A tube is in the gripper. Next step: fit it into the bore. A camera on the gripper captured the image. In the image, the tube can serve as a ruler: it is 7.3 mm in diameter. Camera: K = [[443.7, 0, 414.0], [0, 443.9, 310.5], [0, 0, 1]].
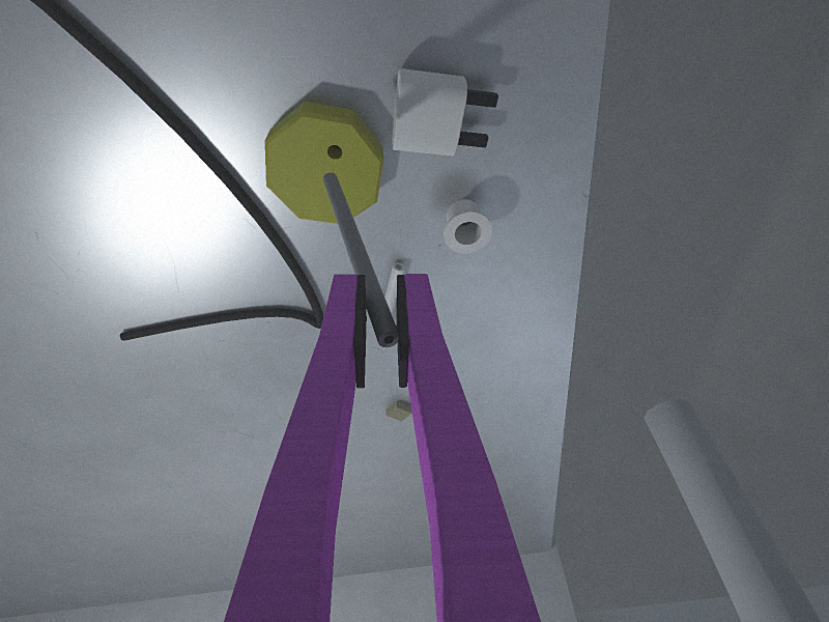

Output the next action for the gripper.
Swing the tube's back end 13° left and 5° away from the camera, pivoting on its tip. Shift the tube 0.8 mm toward the camera. Then slide it straight in.
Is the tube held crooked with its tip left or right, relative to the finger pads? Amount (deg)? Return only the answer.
Left, 14°
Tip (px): [330, 179]
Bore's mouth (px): [334, 152]
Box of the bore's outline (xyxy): [327, 144, 342, 159]
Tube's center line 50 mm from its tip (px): [349, 230]
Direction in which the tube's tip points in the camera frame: [-0.29, -0.64, 0.71]
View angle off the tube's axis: 26°
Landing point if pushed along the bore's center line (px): [334, 153]
